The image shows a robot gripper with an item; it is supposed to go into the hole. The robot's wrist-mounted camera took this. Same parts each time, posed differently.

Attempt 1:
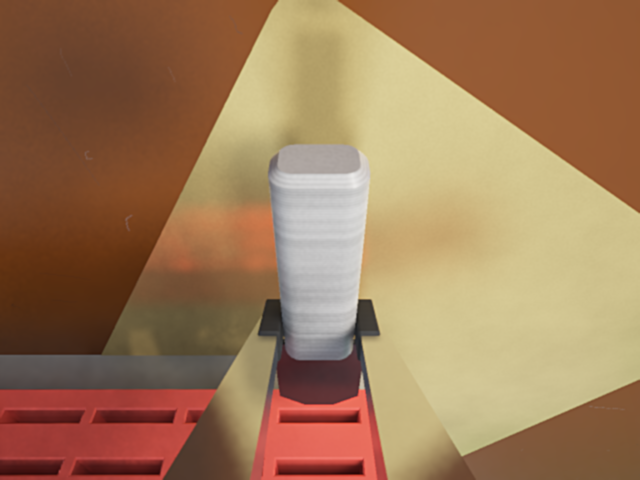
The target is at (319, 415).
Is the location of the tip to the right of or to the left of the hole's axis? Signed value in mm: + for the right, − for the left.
0.0
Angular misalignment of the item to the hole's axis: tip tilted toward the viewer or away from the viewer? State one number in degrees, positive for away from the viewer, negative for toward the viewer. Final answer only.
0.0
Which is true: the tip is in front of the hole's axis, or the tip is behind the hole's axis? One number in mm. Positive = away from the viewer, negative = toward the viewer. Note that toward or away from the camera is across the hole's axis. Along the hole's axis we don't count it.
0.0
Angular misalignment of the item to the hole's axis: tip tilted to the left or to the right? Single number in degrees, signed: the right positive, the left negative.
0.0
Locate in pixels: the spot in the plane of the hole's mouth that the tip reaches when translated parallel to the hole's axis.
(319, 415)
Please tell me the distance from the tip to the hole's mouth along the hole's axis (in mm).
9.8 mm

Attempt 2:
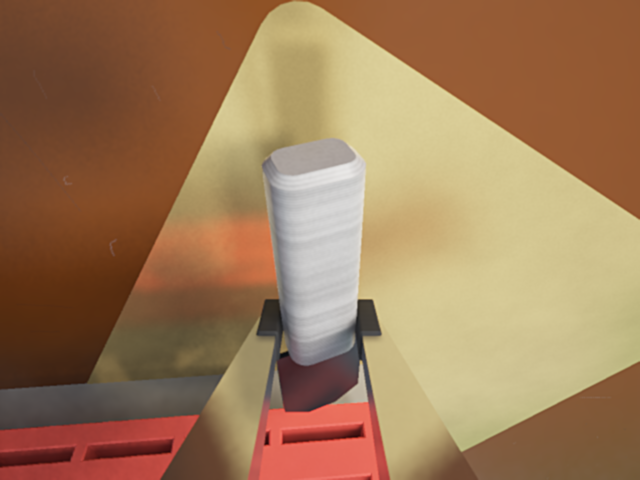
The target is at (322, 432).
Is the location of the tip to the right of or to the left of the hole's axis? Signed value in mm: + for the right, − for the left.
-0.4
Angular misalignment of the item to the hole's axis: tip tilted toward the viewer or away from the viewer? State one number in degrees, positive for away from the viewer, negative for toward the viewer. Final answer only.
-0.9
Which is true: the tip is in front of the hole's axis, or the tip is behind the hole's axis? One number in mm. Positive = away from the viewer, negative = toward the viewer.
5.2
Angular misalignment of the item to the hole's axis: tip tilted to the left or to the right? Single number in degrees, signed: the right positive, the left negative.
1.2
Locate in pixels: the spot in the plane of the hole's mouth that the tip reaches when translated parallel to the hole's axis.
(321, 419)
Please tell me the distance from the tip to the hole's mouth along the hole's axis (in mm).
11.1 mm

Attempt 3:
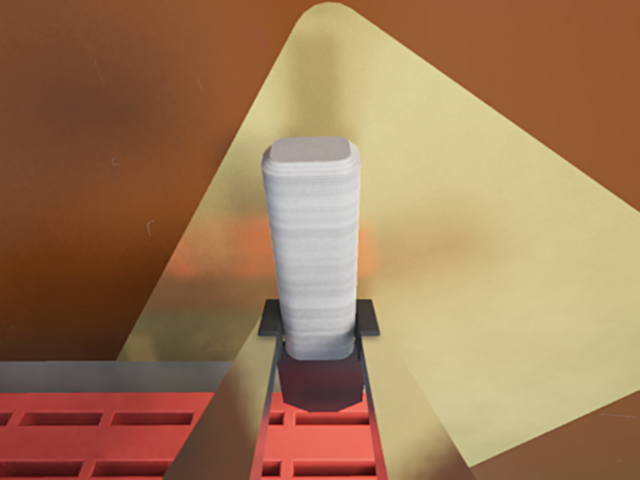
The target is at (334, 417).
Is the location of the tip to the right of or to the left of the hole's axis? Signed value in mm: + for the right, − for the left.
-4.3
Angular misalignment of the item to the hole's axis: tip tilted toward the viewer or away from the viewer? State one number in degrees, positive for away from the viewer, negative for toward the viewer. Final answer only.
-1.4
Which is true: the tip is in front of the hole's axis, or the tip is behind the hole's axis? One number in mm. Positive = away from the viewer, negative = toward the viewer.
-3.8
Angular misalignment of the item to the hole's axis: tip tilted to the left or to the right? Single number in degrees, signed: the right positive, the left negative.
1.7
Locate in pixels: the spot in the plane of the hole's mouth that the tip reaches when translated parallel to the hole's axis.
(323, 427)
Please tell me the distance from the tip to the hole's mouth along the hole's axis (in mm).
12.7 mm

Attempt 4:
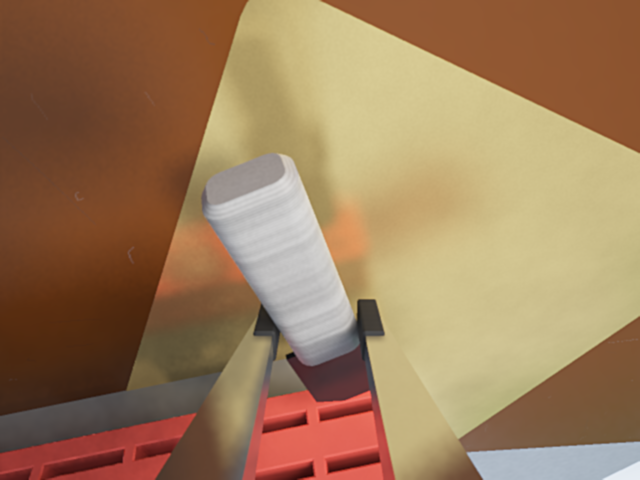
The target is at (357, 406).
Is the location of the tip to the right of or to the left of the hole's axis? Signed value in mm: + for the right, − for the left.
0.2
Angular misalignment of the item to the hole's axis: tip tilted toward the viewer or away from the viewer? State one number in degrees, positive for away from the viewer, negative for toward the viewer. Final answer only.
0.7
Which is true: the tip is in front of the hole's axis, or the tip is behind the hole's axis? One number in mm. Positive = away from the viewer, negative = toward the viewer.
0.2
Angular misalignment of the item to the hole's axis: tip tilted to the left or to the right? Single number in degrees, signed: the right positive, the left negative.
8.8
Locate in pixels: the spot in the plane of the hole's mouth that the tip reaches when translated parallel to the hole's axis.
(358, 405)
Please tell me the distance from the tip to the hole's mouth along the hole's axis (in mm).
9.7 mm

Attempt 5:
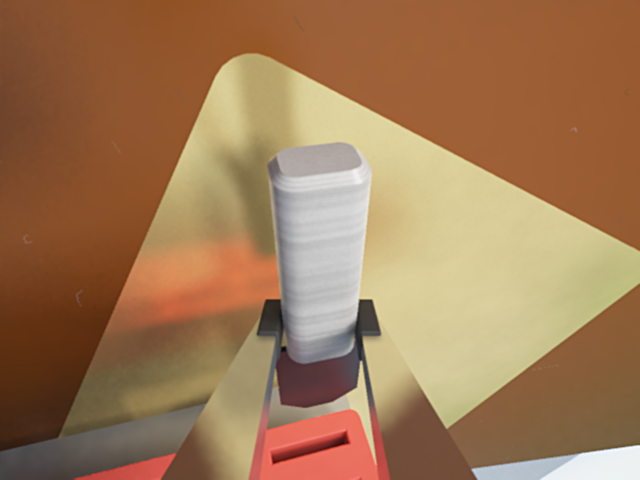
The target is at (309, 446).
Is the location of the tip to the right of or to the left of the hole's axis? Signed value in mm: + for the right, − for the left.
3.9
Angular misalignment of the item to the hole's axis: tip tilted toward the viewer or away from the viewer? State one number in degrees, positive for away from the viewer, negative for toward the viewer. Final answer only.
0.6
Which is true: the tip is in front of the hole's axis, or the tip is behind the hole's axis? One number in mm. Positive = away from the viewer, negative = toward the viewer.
6.4
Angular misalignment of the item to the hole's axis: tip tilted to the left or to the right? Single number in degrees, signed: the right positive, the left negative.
-0.1
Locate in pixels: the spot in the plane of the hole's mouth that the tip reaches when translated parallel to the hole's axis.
(319, 429)
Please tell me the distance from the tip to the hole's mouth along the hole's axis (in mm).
22.1 mm

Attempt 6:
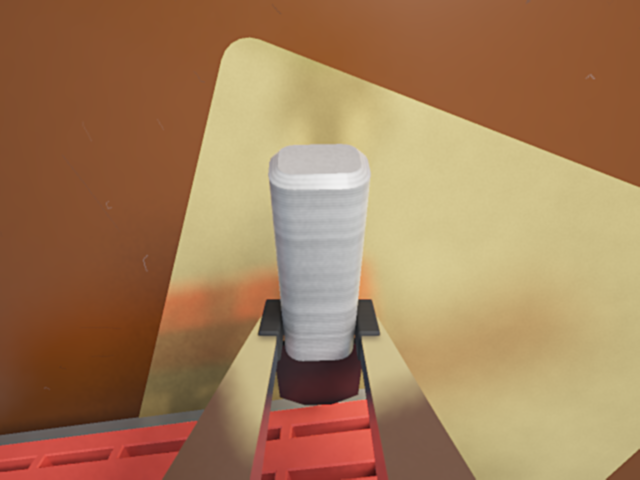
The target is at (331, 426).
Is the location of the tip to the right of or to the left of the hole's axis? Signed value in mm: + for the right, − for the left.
-1.9
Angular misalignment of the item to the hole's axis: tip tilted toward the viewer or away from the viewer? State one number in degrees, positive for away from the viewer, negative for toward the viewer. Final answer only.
18.5
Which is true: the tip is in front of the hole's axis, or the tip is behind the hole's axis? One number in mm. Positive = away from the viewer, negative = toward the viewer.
1.2
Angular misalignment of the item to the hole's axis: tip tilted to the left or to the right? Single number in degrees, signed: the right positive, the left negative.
-7.7
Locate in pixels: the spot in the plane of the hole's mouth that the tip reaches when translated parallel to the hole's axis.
(325, 425)
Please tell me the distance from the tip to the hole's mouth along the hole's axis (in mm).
11.8 mm

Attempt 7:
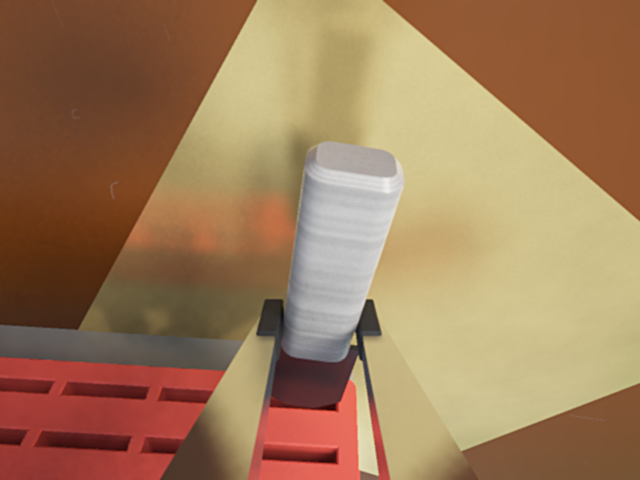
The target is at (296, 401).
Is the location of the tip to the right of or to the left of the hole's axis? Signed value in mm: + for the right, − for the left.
1.4
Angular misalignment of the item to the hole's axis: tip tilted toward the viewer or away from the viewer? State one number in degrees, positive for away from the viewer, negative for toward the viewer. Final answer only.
-0.5
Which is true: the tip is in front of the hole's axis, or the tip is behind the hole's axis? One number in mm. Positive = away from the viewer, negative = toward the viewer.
-2.4
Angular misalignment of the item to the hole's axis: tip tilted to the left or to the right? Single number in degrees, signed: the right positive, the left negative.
-4.4
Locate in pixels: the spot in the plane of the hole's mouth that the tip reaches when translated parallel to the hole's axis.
(299, 408)
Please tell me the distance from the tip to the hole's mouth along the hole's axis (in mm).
2.6 mm

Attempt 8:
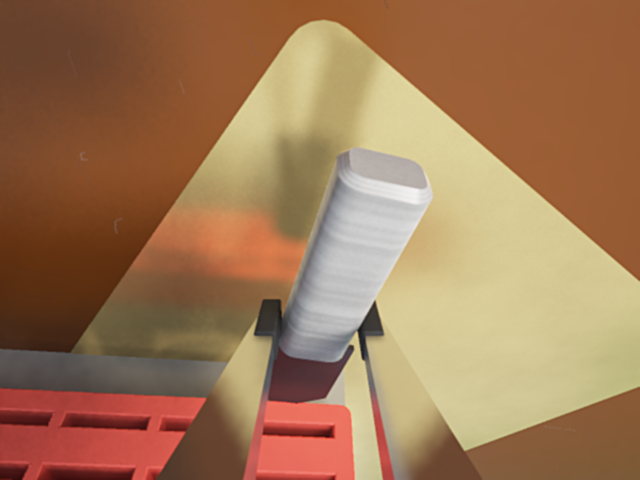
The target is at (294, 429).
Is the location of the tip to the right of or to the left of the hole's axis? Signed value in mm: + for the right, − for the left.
-5.5
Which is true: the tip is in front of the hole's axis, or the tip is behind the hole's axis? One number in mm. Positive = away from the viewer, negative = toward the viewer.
2.5
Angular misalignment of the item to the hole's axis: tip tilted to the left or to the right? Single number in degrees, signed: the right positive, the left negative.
-8.5
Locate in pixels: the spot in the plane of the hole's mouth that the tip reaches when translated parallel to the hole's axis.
(281, 420)
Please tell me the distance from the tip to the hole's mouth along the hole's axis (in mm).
16.9 mm
